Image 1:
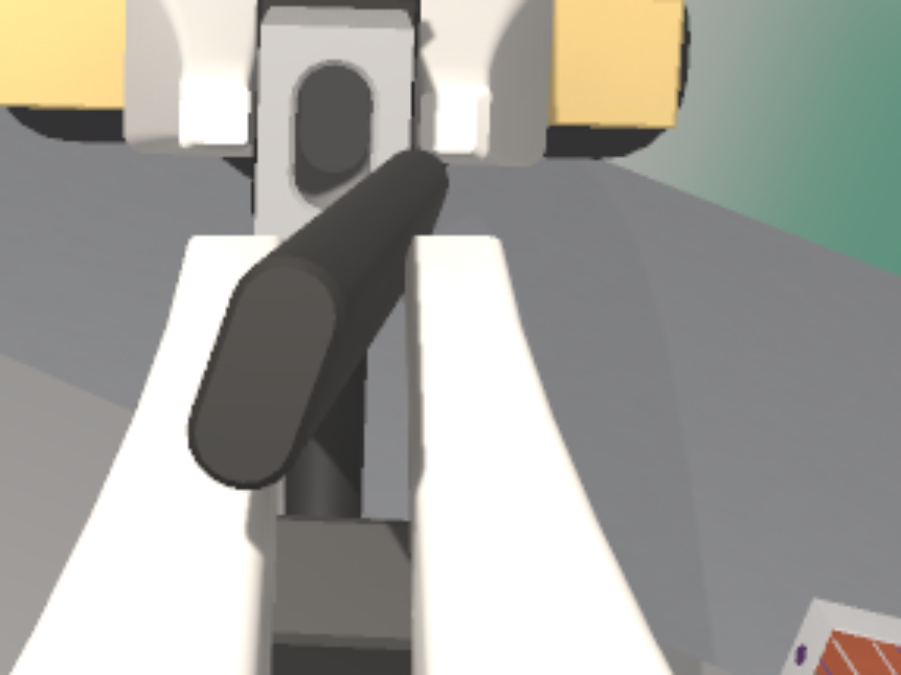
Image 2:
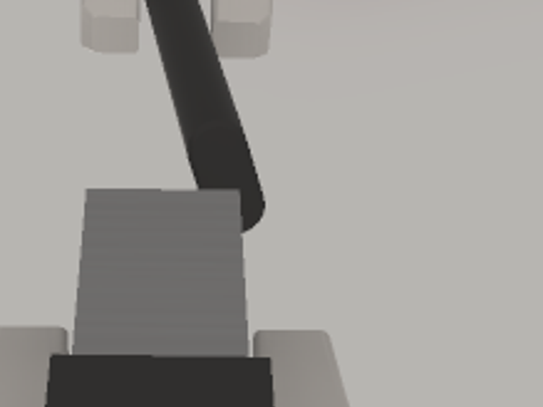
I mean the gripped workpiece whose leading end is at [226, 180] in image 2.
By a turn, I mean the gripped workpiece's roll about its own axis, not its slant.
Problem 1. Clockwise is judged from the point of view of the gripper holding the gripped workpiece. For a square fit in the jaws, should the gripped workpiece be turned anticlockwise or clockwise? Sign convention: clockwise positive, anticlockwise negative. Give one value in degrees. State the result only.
-20
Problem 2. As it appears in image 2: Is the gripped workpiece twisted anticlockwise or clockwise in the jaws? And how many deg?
20° anticlockwise
